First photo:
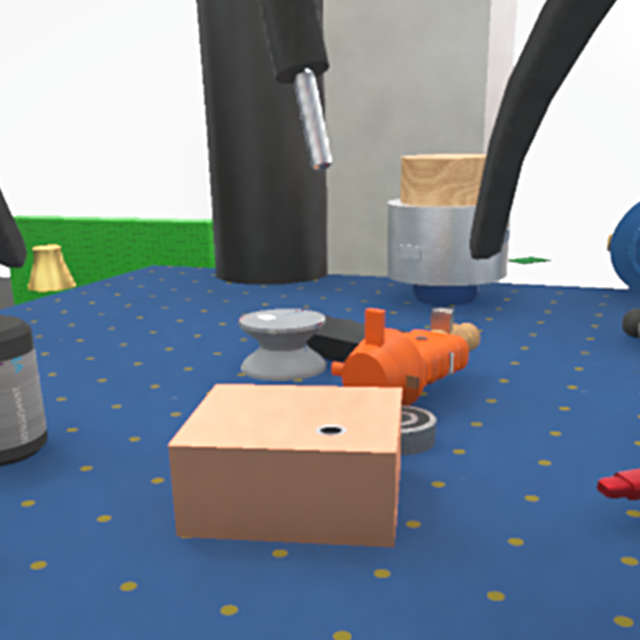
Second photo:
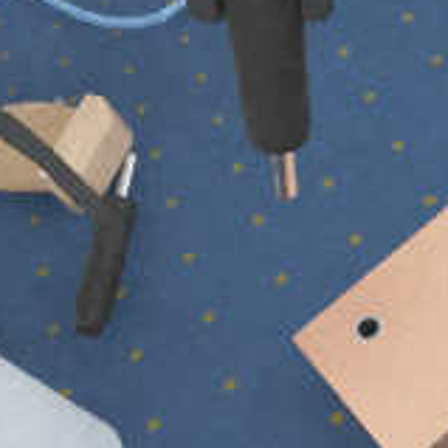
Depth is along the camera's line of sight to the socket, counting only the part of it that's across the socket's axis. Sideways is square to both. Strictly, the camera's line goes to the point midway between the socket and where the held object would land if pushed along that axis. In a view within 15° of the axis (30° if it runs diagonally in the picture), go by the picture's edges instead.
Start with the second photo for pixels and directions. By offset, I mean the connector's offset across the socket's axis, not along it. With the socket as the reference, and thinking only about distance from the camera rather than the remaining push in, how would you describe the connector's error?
Closer to the camera than the target
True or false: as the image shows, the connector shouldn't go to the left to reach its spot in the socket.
False
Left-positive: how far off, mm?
-1.4 mm
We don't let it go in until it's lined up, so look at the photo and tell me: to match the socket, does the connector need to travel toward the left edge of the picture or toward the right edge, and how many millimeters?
Toward the left edge, 1.4 mm
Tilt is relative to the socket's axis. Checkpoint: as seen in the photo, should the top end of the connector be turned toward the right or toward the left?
left
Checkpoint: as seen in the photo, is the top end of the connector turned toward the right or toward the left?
right
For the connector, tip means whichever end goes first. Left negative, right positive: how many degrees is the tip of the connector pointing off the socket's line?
-14°
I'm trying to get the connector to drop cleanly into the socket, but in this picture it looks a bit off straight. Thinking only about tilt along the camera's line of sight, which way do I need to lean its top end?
Away from the camera
